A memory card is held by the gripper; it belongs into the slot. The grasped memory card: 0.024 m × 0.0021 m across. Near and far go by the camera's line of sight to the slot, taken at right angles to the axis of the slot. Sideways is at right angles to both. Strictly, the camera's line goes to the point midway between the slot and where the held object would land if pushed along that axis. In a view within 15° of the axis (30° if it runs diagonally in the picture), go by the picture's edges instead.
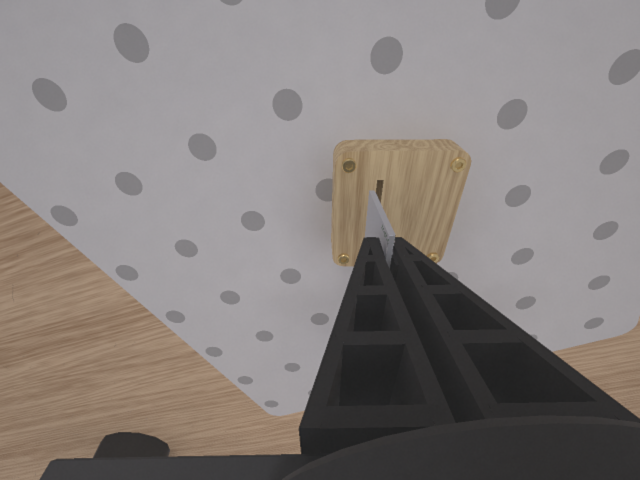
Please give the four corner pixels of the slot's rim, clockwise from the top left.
(377, 180), (383, 180), (377, 229), (371, 229)

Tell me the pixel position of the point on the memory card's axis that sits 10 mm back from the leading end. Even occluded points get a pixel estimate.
(373, 229)

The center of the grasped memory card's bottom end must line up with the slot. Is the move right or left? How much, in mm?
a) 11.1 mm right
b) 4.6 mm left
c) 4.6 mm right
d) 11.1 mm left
c

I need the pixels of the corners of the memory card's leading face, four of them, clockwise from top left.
(369, 190), (374, 190), (369, 240), (364, 240)

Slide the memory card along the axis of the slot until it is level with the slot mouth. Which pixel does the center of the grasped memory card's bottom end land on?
(366, 206)

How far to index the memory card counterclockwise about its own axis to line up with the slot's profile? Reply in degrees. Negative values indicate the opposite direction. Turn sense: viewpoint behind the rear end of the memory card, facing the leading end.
0

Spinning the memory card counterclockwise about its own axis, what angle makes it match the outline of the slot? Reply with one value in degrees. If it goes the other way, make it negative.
0

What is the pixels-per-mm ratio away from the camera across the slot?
2.0

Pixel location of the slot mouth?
(377, 206)

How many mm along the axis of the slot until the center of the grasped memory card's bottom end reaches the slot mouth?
8.6 mm

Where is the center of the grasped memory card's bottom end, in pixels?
(369, 216)

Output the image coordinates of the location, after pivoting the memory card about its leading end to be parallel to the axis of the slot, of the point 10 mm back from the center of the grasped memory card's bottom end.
(372, 230)

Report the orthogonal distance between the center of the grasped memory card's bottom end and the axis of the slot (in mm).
4.9
